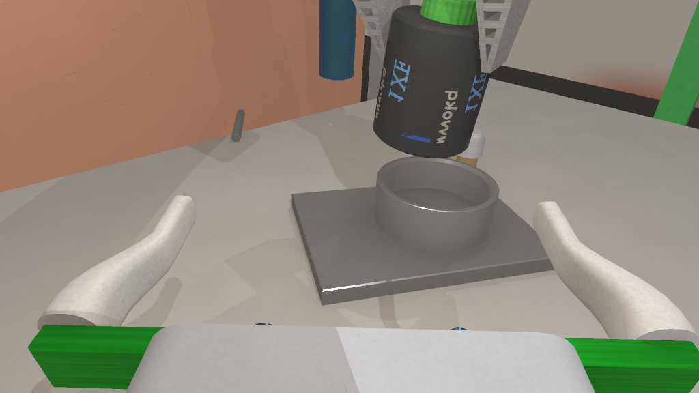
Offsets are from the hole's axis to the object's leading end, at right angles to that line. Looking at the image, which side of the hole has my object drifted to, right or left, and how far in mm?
Left, 15.0 mm

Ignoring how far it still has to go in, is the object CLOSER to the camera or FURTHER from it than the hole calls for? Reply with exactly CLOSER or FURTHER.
FURTHER

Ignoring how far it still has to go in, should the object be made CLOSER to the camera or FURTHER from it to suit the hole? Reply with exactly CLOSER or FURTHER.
CLOSER

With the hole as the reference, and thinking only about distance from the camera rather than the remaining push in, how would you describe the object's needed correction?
Closer to the camera

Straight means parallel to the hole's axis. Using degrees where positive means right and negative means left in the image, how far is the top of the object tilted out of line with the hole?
6°

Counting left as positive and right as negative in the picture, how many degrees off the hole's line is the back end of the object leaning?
-6°

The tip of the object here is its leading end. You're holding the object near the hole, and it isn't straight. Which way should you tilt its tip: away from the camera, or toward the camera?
toward
